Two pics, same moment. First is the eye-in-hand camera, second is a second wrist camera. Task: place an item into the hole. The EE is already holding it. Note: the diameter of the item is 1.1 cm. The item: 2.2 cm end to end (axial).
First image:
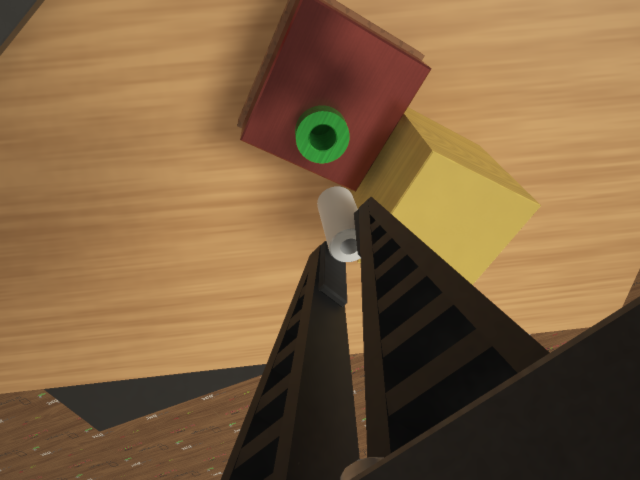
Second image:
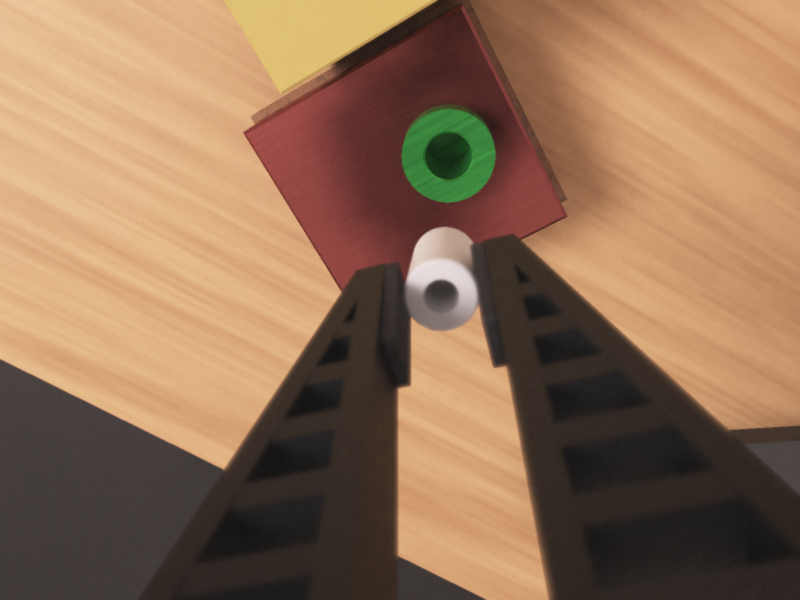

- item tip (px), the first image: (335, 202)
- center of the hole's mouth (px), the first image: (322, 138)
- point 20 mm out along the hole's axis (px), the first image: (327, 156)
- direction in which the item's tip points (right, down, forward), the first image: [-0.16, -0.61, 0.78]
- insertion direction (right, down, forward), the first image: [-0.10, -0.57, 0.82]
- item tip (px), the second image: (445, 258)
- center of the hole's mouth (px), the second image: (448, 156)
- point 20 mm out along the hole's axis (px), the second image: (448, 174)
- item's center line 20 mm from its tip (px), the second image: (441, 292)
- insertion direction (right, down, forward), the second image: [0.05, -0.37, 0.93]
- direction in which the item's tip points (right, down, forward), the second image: [0.08, -0.30, 0.95]
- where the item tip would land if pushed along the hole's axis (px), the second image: (445, 175)
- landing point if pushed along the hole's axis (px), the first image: (318, 128)
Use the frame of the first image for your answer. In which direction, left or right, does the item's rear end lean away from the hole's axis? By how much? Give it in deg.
right, 3°
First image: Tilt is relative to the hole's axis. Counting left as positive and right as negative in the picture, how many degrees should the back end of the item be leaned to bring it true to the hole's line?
3°
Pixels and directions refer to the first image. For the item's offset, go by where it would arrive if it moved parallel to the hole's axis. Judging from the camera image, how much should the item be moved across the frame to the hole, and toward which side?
1.0 mm toward the right
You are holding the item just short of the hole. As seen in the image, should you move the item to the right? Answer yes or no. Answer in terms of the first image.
Yes
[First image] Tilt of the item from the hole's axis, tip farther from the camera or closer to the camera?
closer
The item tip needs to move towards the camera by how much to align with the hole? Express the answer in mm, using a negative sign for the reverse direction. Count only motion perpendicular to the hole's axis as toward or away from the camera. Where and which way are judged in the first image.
-4.5
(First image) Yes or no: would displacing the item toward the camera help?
No
